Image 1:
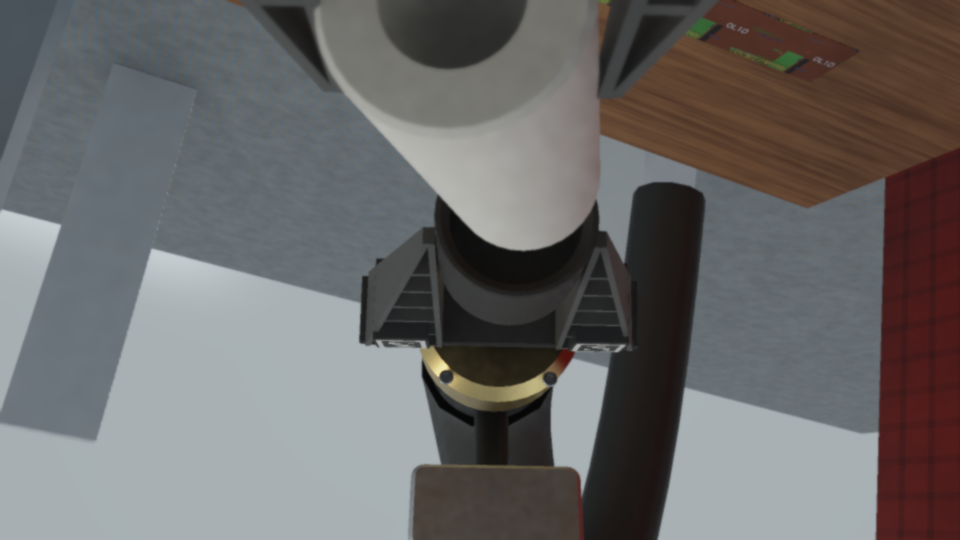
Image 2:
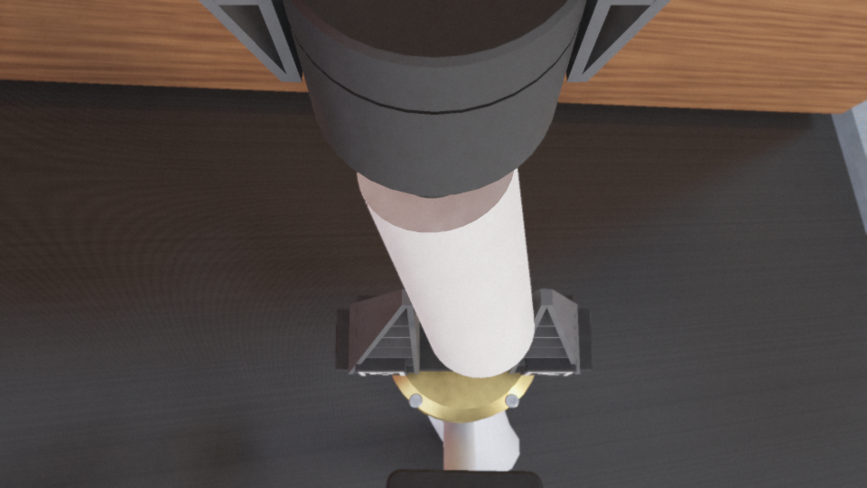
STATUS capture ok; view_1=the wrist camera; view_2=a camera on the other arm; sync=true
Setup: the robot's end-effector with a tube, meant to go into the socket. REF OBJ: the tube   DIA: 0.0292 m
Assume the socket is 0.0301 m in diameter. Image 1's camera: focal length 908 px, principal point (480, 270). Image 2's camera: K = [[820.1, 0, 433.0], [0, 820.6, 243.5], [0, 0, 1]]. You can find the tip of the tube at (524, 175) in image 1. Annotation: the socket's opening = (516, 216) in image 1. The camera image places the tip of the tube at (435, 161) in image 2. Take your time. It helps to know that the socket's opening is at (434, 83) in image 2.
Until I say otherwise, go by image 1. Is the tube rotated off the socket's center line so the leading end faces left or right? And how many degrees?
7 deg right
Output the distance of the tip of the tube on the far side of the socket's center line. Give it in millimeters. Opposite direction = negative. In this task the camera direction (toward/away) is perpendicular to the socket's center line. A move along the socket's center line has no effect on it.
0.0
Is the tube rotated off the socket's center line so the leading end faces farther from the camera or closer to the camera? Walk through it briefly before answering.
Leading end at (524, 175)
50 mm back along its center line: (493, 98)
If it were straight, that would be at (547, 55)
The difference has a component of 49.3 px closer to the camera
At about 6.64 px/mm, that's 49.3 / 6.64 = 7.4 mm
Its back end leans asin(7.4 / 50) = 9° that way, so its leading end points farther from the camera
=> Farther
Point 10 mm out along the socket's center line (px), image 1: (519, 202)
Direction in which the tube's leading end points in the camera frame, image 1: [0.13, 0.11, 0.98]
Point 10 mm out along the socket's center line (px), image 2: (434, 115)
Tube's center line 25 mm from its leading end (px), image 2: (452, 225)
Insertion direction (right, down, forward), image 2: [0.00, -0.33, -0.94]
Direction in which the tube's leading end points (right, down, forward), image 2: [-0.15, -0.44, -0.88]
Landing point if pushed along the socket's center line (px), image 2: (435, 83)
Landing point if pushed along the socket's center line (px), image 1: (516, 216)
